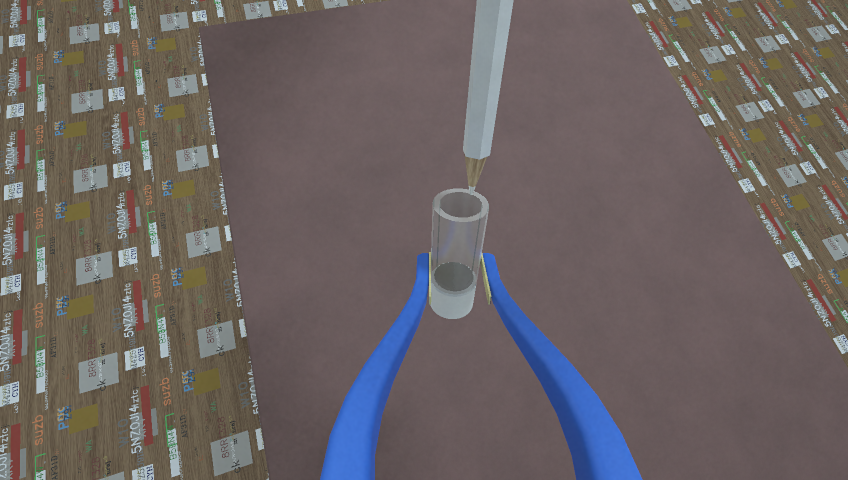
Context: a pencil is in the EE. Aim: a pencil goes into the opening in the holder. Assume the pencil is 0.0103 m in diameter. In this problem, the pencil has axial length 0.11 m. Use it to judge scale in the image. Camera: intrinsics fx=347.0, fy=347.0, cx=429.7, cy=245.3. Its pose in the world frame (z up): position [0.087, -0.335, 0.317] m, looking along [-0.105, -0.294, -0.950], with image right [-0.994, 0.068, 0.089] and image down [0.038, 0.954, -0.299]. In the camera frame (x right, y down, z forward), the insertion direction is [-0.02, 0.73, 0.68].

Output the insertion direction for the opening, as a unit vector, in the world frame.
[-0.02, 0.50, -0.87]

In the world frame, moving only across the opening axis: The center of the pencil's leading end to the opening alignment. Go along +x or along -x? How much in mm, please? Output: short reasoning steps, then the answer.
Move right ≈ -3.7 mm, along [-0.97, 0.20, 0.14]
Move to the far side ≈ -4.5 mm, along [-0.24, -0.84, -0.48]
x: -3.7 × -0.97 + -4.5 × -0.24 = 4.7 mm
So: 4.7 mm +x

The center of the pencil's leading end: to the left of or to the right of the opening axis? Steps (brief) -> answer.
Leading end at (471, 194), opening at (460, 204)
Gap along the axis ≈ 2.1 mm
Pushed straight in, it lands at (470, 198)
Its miss has a component of 9.2 px right
Scale that way ≈ 2.5 px/mm
Offset = 9.2 / 2.5 = 3.7 mm
So: Right

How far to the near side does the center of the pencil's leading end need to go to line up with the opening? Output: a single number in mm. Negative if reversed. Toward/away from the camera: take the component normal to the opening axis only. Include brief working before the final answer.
Leading end at (471, 194), opening at (460, 204)
Gap along the axis ≈ 2.1 mm
Pushed straight in, it lands at (470, 198)
Its miss has a component of 6.5 px to the far side
Scale that way ≈ 1.45 px/mm
Offset = 6.5 / 1.45 = 4.5 mm
So: 4.5

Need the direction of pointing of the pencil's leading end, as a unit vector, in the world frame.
[-0.02, 0.49, -0.87]
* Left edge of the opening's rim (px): (439, 202)
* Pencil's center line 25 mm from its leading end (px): (478, 135)
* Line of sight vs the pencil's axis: 56°
